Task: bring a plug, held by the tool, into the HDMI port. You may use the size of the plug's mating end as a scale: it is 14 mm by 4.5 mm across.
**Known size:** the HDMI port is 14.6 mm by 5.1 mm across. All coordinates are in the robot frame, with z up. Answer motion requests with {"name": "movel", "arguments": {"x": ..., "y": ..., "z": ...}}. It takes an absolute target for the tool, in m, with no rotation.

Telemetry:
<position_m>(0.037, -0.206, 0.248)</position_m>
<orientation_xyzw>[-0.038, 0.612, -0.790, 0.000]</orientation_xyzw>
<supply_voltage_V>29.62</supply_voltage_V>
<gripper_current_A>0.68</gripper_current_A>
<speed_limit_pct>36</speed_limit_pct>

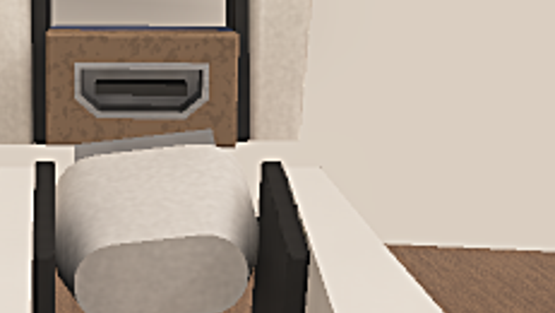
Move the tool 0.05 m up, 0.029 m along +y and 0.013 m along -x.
{"name": "movel", "arguments": {"x": 0.024, "y": -0.177, "z": 0.298}}
